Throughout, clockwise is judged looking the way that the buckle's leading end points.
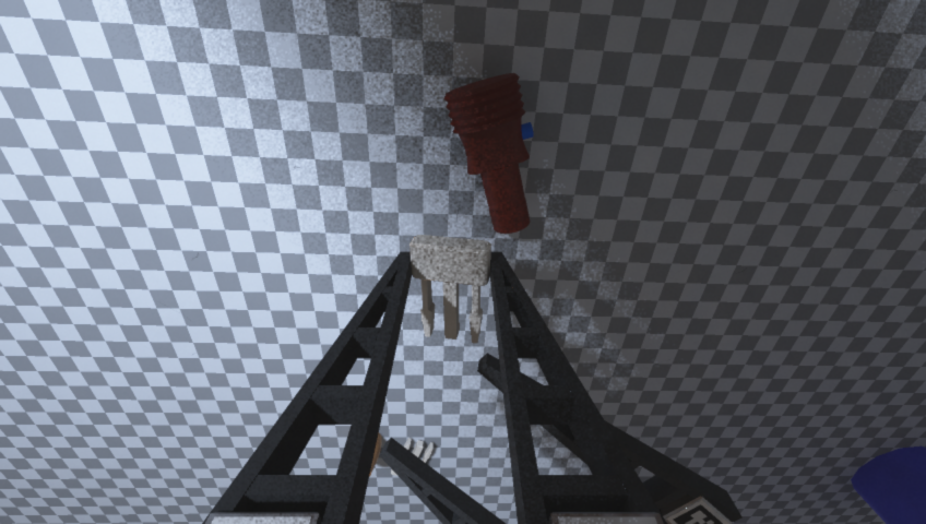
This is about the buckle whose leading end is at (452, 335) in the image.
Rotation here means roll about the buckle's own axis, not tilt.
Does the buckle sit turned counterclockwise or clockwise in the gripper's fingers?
Clockwise
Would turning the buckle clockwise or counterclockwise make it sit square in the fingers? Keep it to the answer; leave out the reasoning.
Counterclockwise
